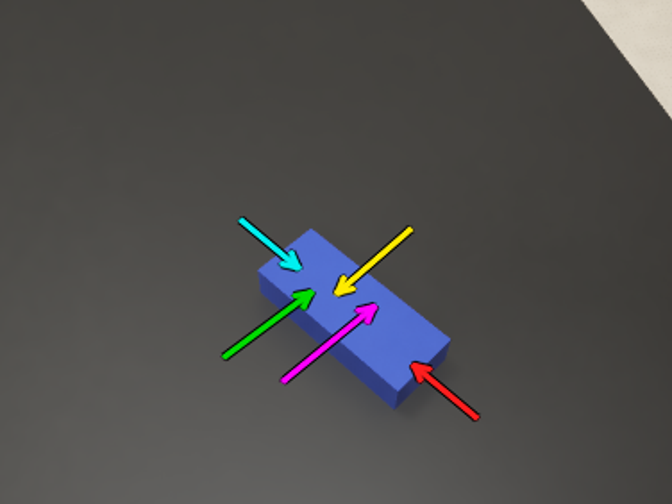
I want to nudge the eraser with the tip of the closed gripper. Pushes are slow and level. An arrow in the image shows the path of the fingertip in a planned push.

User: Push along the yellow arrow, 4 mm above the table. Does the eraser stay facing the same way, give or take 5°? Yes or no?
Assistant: No
